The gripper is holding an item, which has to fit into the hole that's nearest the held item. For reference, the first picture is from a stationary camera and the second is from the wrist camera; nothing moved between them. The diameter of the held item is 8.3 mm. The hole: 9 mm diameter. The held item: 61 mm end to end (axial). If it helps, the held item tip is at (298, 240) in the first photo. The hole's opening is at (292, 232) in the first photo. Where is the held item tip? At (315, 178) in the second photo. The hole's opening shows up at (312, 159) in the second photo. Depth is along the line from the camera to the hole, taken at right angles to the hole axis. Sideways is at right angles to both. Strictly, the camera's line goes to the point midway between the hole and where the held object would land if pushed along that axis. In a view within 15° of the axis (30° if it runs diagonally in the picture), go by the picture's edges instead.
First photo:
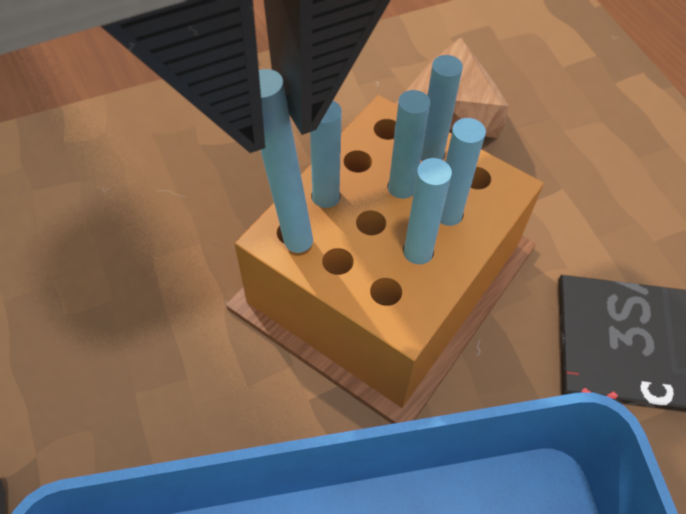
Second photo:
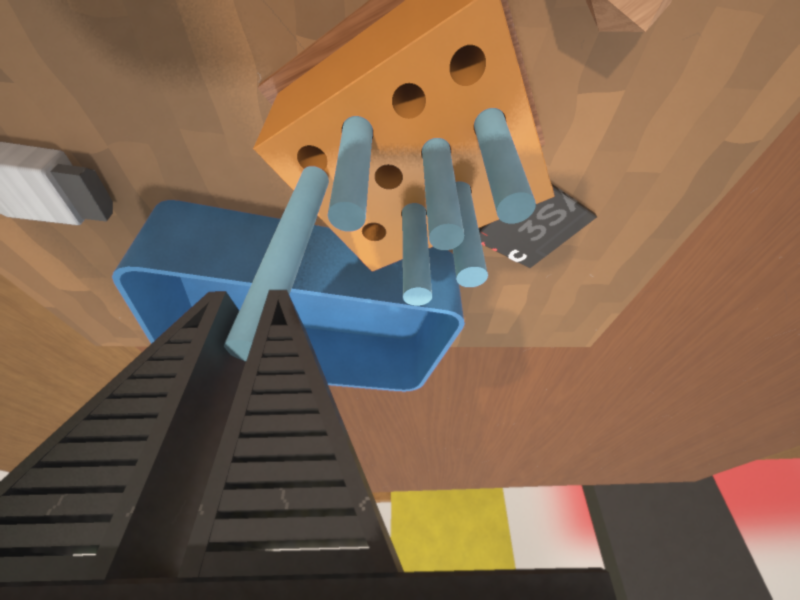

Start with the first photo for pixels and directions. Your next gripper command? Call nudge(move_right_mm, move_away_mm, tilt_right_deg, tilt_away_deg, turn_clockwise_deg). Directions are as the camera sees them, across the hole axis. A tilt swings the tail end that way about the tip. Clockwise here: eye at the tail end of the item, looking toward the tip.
nudge(-1.8, 4.6, 5, 0, 0)
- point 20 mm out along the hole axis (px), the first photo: (288, 190)
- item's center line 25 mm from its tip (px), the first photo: (286, 187)
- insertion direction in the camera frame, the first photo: [-0.02, 0.53, 0.85]
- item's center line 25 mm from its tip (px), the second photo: (293, 232)
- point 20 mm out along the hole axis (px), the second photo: (301, 201)
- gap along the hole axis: 2.5 mm
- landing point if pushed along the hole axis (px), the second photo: (316, 174)
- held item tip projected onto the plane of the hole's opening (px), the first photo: (299, 245)

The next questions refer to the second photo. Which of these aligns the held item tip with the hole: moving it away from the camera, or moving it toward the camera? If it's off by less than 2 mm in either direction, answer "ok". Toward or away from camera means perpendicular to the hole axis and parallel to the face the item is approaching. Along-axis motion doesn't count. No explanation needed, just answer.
toward
